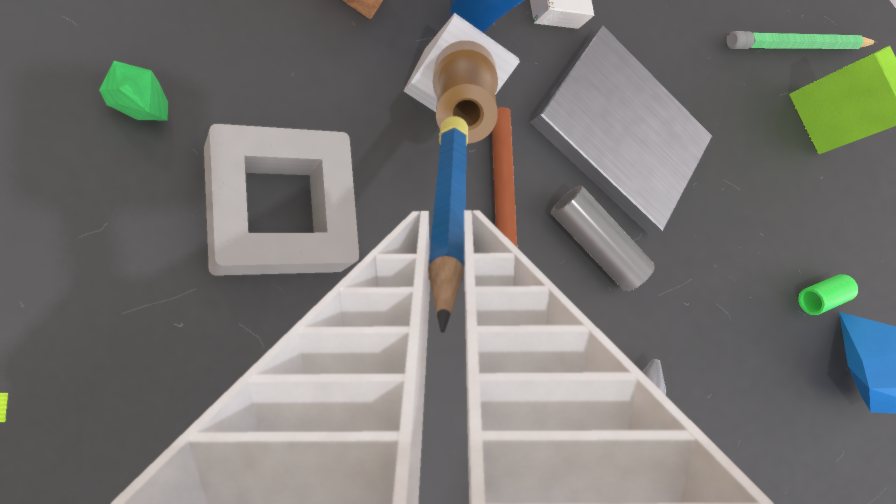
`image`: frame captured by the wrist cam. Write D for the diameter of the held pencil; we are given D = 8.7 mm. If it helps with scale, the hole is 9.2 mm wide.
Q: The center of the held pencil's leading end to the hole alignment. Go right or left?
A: Right

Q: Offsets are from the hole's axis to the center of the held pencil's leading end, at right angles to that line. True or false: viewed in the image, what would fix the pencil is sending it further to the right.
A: True

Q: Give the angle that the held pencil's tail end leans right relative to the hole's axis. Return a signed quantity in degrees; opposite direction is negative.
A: -1
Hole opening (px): [466, 114]
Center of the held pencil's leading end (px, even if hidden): [454, 128]
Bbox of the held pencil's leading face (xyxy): [443, 118, 464, 138]
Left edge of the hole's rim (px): [452, 114]
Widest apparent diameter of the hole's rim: 28 px
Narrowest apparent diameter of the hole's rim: 27 px
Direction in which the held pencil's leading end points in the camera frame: [0.03, -0.52, 0.85]
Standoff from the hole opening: 10 mm
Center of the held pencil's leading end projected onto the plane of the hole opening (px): [454, 117]
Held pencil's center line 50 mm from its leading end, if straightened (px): [454, 201]
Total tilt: 1°
